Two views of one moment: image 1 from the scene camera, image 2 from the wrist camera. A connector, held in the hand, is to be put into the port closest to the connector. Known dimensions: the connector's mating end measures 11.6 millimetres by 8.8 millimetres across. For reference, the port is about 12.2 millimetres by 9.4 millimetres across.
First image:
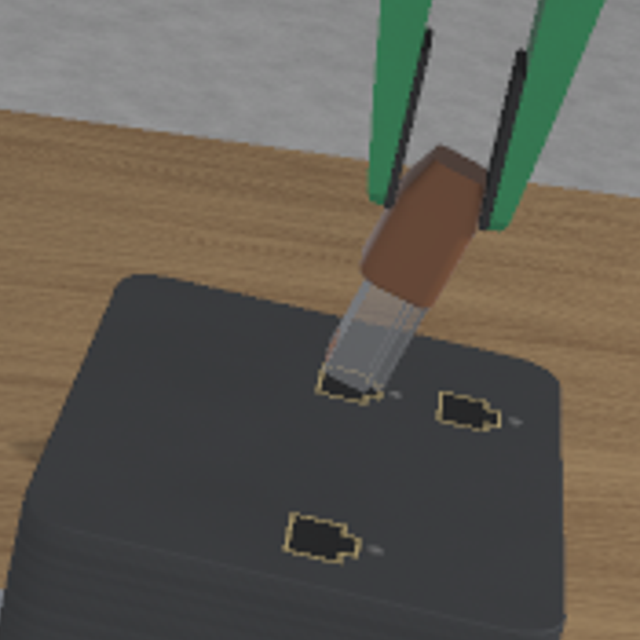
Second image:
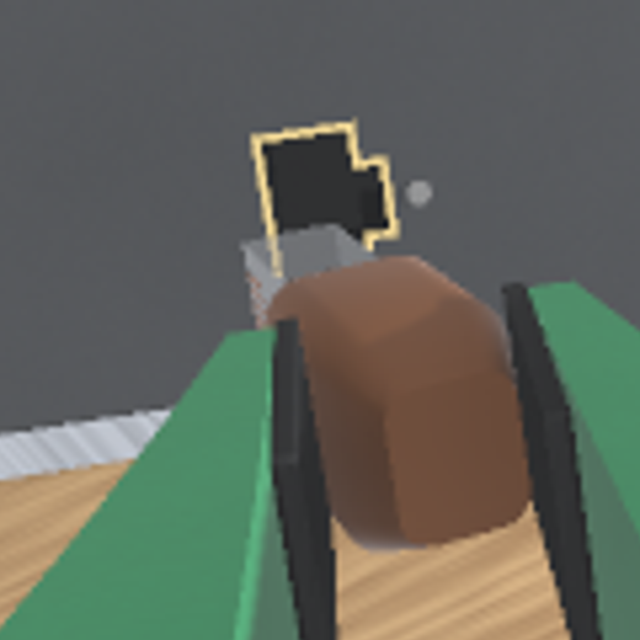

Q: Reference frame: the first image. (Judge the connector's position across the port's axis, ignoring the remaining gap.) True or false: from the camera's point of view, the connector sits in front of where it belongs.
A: True

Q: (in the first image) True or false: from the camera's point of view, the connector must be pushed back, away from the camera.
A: True

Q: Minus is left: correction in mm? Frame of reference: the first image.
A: 1.3 mm

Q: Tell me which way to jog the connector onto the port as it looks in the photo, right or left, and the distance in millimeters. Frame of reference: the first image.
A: Right, 1.3 millimeters

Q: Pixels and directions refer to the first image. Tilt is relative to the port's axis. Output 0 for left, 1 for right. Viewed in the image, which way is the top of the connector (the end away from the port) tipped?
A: 1

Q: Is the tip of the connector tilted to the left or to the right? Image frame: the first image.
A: The tip is tilted to the left.

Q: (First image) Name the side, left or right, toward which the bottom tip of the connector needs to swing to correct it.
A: right
